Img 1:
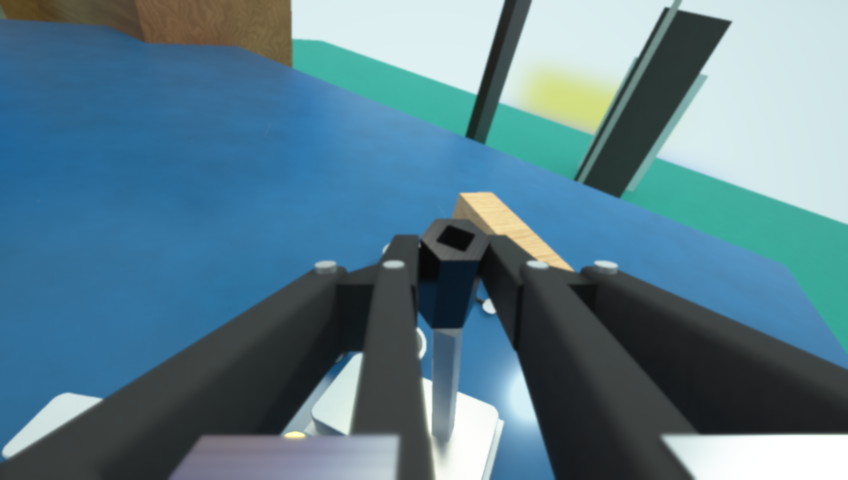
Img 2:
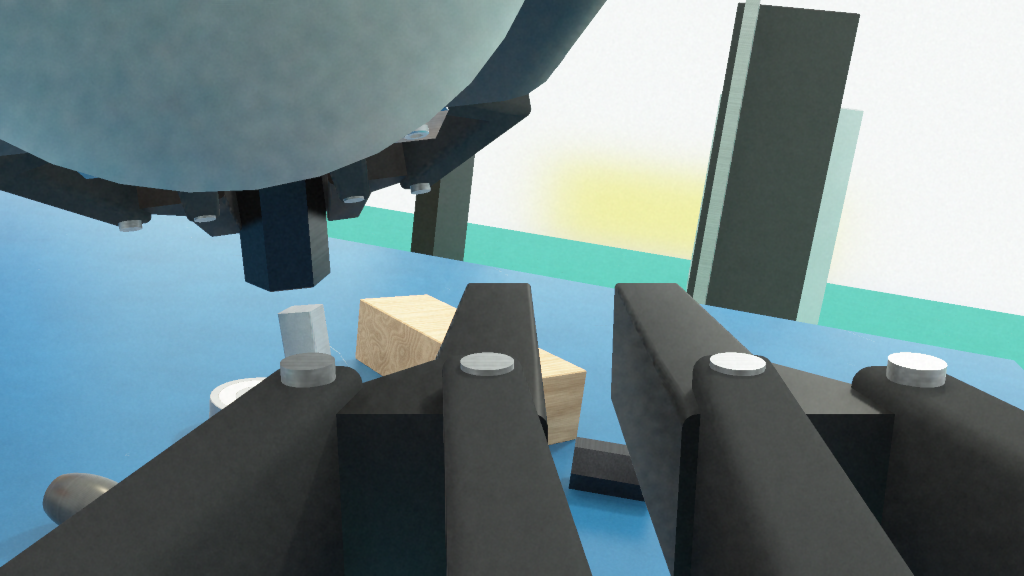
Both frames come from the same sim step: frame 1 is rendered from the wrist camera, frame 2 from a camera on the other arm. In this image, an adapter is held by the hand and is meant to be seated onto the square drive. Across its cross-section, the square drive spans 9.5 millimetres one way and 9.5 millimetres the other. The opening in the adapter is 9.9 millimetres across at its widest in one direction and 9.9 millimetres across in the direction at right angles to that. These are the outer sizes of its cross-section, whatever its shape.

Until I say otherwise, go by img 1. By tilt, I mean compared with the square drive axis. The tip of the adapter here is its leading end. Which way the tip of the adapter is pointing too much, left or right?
It points too much to the left.
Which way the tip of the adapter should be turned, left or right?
It should be turned to the right.
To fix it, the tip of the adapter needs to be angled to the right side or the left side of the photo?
It needs to be angled to the right side.
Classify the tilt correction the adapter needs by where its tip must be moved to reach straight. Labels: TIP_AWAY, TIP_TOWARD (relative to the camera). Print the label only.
TIP_TOWARD
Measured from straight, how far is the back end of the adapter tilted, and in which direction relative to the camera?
10.7°, toward the camera
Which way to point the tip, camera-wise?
Toward the camera.
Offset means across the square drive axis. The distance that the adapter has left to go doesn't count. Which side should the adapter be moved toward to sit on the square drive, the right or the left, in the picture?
right
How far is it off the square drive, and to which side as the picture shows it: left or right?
1.9 mm to the left
